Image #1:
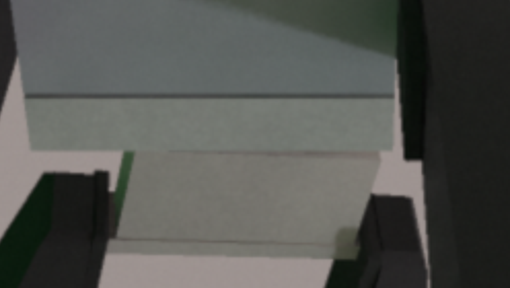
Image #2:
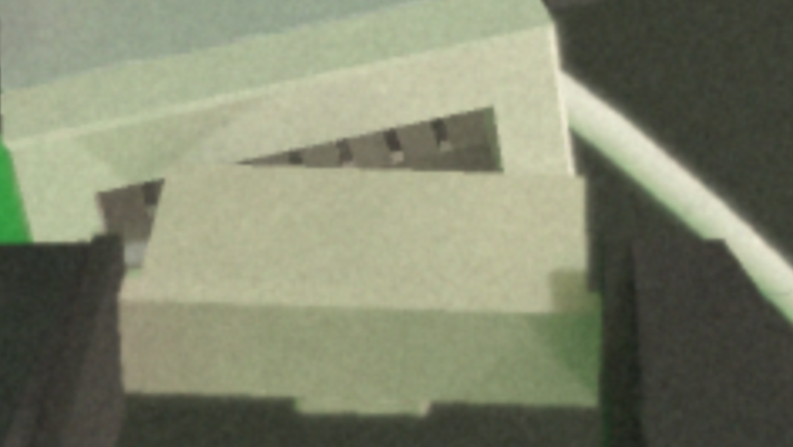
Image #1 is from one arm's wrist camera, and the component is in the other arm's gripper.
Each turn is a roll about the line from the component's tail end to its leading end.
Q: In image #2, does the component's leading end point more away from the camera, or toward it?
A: away

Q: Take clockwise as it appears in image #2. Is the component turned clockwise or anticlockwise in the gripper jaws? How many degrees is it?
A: clockwise, 2°

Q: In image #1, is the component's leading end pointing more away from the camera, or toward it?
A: toward
